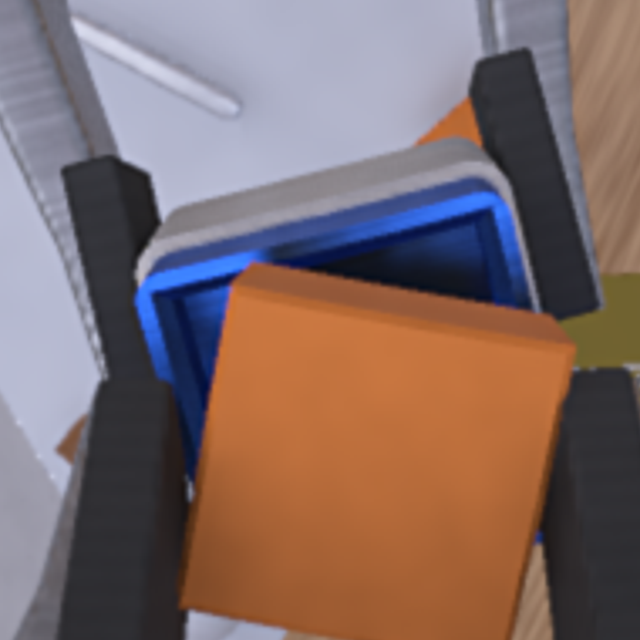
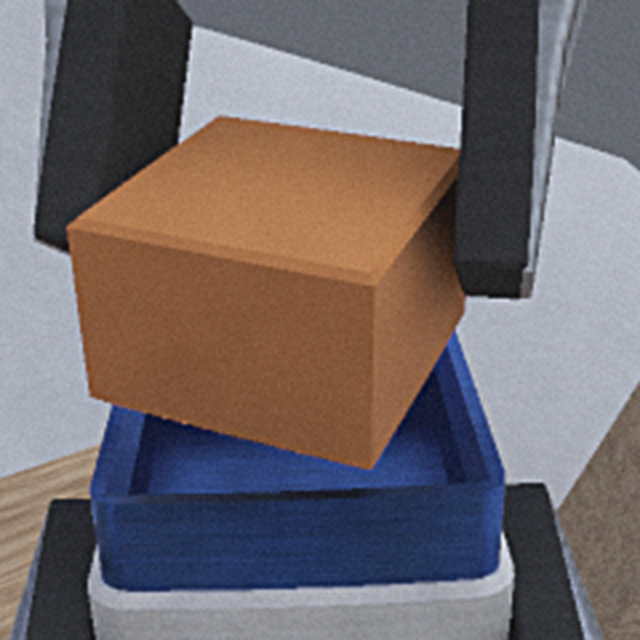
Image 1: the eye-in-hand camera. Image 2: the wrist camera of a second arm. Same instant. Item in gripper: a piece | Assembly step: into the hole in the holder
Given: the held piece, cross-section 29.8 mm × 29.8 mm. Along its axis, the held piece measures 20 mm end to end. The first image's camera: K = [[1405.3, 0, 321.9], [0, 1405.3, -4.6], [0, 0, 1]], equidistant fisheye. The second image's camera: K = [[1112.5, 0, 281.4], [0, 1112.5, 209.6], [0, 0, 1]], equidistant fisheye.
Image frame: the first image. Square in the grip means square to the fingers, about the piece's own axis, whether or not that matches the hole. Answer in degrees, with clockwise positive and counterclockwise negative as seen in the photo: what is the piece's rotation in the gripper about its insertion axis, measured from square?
+12°
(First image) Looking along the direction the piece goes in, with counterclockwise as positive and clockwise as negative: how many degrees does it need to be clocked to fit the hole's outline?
25°
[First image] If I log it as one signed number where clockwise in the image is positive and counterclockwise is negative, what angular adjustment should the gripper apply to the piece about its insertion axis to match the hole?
-25°
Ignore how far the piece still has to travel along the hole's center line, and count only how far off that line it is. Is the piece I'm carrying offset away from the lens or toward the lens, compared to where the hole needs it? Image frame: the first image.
It's offset away from the lens.
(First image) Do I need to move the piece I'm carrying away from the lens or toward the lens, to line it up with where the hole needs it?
I need to move it toward the lens.
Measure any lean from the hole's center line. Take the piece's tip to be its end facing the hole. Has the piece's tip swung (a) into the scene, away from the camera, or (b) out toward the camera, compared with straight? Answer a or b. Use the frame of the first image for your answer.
a
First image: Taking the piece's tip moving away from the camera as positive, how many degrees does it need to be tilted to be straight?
-7°
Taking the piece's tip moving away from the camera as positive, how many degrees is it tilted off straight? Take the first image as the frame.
7°
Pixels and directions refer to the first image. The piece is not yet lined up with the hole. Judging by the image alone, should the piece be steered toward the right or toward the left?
Toward the left
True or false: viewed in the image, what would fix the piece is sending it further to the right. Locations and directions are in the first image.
False
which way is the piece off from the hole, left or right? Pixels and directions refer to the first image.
right
